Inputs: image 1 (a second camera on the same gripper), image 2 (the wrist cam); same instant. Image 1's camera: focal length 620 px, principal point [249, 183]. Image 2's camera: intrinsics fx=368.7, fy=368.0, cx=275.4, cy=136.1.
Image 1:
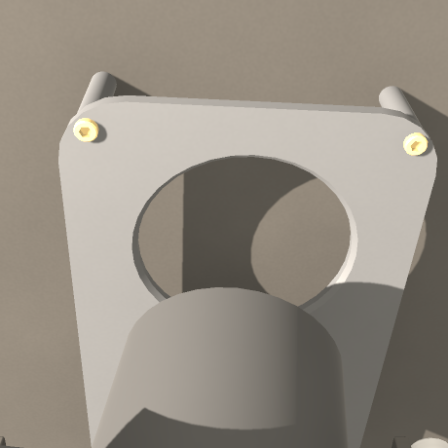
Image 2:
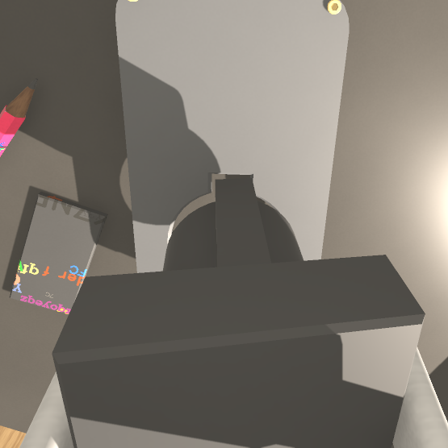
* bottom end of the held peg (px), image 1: [232, 370]
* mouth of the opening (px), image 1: [245, 251]
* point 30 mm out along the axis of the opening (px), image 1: [251, 372]
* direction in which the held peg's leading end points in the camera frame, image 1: [0.08, -0.53, 0.84]
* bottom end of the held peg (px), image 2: [233, 254]
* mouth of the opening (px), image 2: [229, 243]
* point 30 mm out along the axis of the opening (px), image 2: [222, 306]
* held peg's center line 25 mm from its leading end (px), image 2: [239, 321]
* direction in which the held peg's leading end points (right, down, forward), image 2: [-0.17, -0.36, 0.92]
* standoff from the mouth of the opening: 20 mm
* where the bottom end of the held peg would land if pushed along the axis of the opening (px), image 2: [236, 218]
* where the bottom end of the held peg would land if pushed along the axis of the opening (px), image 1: [230, 291]
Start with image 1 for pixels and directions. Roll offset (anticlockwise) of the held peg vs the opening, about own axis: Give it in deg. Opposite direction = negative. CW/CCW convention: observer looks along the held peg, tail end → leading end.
0.7
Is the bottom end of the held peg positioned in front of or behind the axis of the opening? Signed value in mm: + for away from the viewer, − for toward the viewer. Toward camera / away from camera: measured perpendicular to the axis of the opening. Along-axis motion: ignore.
11
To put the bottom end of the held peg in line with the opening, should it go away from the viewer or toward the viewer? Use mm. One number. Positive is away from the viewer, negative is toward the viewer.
-11
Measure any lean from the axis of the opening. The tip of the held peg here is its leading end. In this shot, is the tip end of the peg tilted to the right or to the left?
It's tilted to the right.
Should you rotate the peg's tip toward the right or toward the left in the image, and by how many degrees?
Toward the left, 6.6°
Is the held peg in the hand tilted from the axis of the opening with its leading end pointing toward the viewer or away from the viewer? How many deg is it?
1.3 degrees away
